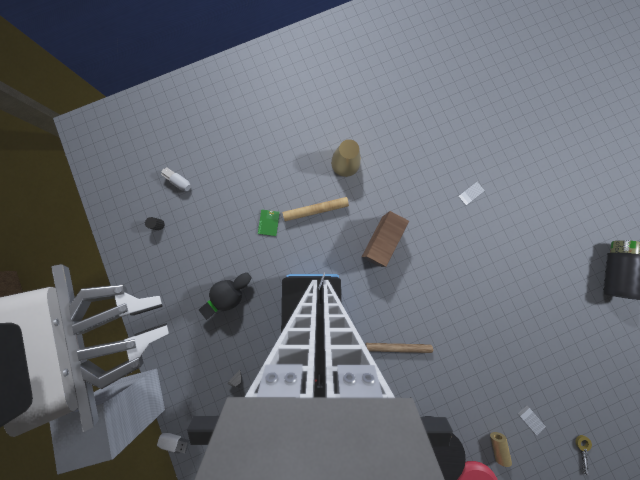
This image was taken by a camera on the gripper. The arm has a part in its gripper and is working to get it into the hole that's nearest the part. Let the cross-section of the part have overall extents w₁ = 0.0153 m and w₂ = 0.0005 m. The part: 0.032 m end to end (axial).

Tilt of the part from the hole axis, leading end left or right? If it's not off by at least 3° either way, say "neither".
neither

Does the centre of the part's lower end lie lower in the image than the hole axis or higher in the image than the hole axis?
Higher

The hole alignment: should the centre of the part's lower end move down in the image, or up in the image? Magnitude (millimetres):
Down, 15.5 mm

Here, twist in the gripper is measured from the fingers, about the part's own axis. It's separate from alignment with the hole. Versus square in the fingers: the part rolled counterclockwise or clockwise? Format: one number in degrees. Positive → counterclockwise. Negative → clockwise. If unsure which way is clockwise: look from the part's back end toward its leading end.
-20

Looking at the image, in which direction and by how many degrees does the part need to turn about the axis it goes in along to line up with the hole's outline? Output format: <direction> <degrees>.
counterclockwise 20

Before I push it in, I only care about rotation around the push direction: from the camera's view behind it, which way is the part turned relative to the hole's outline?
Clockwise

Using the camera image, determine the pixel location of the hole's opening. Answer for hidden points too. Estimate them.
[320, 295]

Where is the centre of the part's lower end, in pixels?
[321, 280]

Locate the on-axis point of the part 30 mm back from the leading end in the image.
[321, 282]

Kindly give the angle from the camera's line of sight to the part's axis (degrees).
4°

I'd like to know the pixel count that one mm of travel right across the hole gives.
1.0

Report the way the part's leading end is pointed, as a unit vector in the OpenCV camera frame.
[0.00, 0.09, 1.00]

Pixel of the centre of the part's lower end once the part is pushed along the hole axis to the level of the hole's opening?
[321, 279]

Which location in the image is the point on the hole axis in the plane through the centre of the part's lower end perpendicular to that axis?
[320, 296]
